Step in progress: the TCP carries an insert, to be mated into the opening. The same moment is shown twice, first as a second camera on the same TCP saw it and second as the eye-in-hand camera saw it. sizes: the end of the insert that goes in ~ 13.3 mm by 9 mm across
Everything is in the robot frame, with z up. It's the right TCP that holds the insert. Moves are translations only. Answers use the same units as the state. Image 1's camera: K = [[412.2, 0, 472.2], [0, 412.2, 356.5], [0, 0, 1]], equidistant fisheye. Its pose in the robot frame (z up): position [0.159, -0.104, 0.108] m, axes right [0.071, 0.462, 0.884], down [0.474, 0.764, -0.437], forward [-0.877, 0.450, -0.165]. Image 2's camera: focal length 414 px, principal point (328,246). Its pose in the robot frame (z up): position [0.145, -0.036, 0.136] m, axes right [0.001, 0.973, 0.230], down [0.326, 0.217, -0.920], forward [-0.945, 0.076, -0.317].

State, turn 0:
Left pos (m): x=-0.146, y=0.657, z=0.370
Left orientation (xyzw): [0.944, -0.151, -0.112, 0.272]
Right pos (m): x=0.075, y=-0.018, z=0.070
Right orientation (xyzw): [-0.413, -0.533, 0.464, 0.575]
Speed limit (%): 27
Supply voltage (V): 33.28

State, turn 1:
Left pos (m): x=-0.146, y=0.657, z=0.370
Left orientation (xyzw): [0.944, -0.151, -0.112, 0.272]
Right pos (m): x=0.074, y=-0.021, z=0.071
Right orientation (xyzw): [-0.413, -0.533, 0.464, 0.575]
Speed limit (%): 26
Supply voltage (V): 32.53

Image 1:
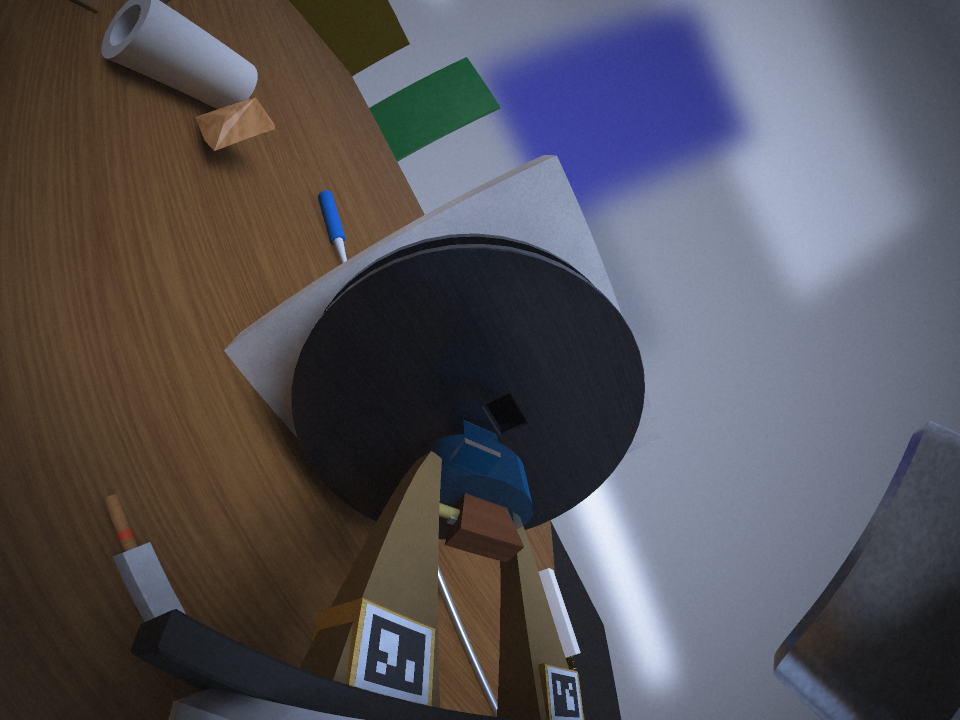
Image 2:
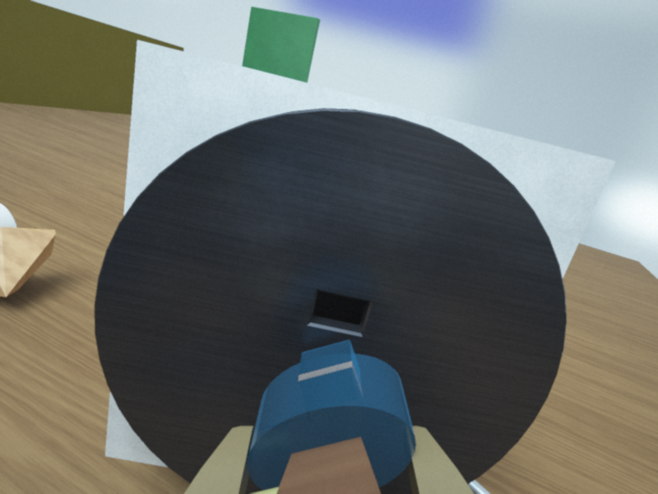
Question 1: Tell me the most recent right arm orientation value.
[-0.413, -0.533, 0.464, 0.575]
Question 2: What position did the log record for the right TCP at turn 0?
x=0.075, y=-0.018, z=0.070
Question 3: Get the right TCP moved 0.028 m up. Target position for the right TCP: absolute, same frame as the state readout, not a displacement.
x=0.074, y=-0.021, z=0.099
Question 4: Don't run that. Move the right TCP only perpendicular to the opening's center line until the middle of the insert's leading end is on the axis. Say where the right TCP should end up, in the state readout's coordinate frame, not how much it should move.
x=0.074, y=-0.022, z=0.084
